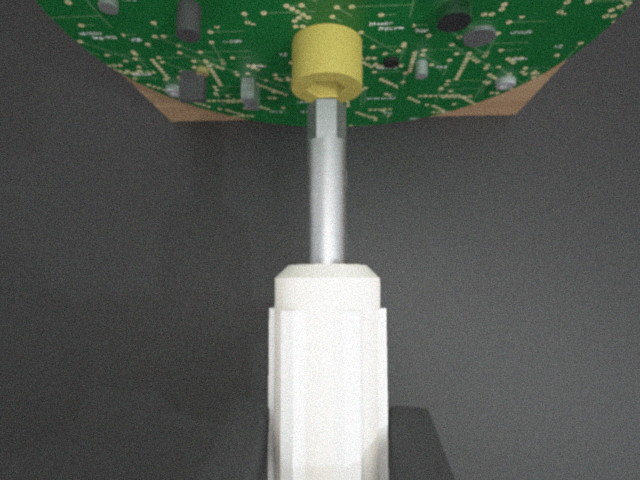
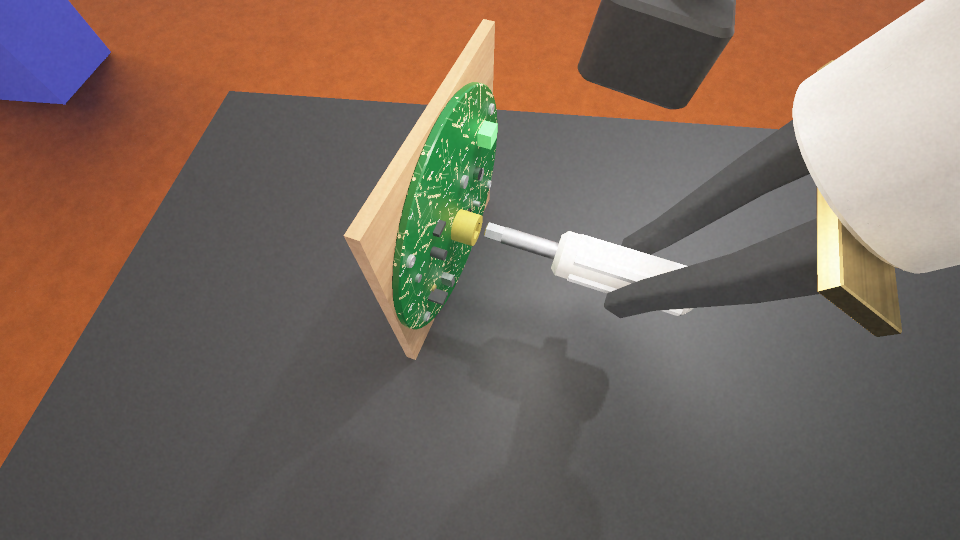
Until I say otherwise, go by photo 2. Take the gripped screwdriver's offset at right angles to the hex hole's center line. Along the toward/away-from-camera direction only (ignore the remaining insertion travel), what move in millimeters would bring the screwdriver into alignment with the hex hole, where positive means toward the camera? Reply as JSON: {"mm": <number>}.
{"mm": -3.1}

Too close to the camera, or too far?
Too close.

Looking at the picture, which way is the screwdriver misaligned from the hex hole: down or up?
Up

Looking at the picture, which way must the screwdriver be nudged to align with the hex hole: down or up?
Down

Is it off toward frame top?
Yes
